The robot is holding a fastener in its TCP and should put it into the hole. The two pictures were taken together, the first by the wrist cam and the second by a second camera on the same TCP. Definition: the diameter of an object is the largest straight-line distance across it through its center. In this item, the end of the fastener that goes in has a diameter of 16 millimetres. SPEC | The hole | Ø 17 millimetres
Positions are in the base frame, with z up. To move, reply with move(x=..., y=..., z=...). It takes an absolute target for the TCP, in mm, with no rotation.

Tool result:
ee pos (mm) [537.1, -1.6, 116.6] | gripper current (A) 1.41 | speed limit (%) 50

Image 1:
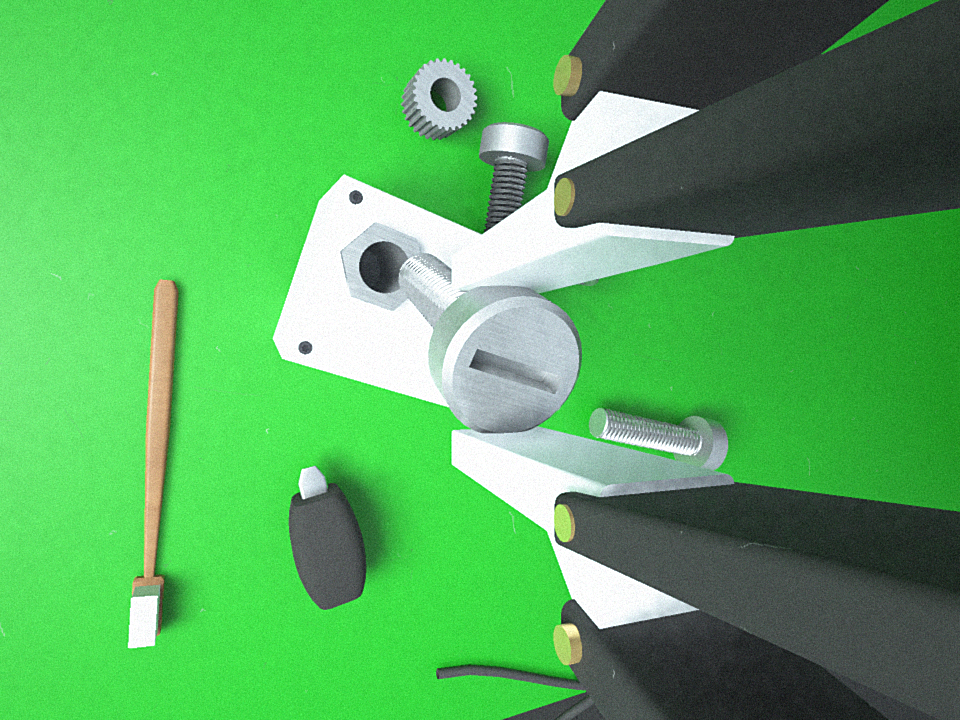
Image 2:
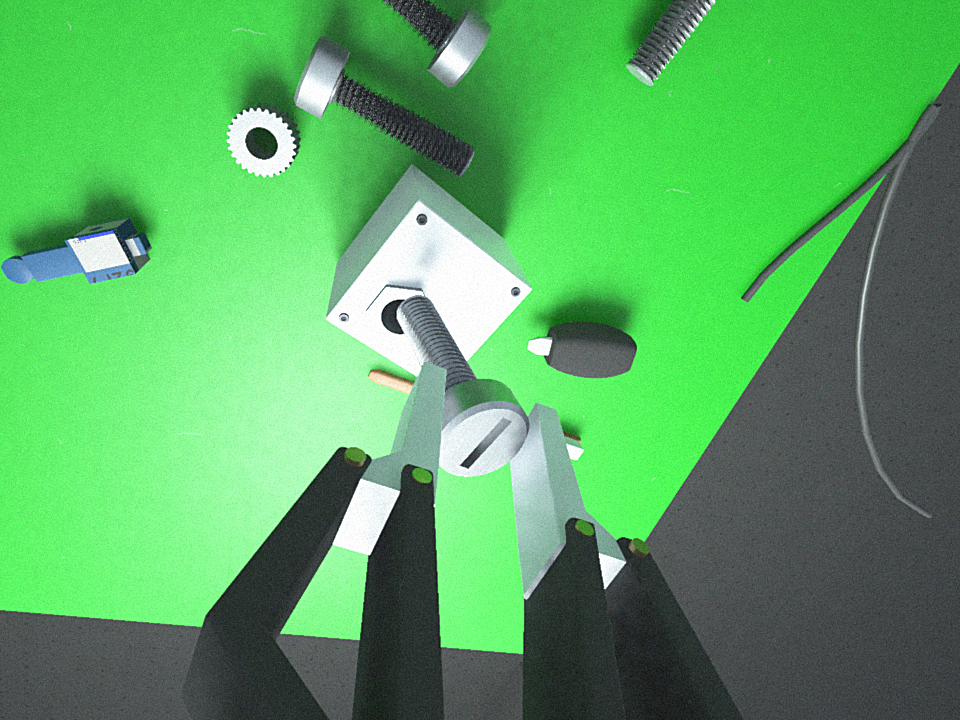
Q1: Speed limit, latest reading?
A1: 50%
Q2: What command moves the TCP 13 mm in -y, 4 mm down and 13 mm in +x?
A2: move(x=550.1, y=-14.6, z=112.6)
